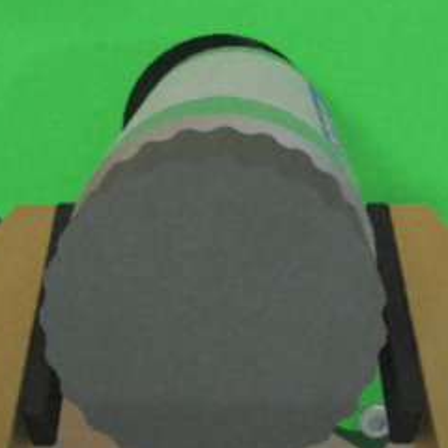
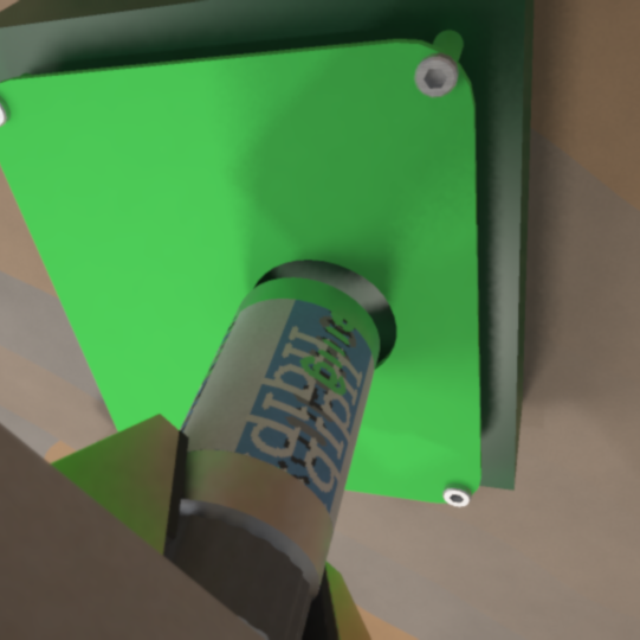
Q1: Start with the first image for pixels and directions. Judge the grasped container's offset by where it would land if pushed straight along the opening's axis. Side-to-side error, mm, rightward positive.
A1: 2 mm
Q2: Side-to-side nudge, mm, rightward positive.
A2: -2 mm
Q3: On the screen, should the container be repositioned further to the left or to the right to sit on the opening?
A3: It should be repositioned further to the left.
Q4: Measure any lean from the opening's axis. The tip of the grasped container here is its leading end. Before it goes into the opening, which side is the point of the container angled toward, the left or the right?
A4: It's angled toward the right.
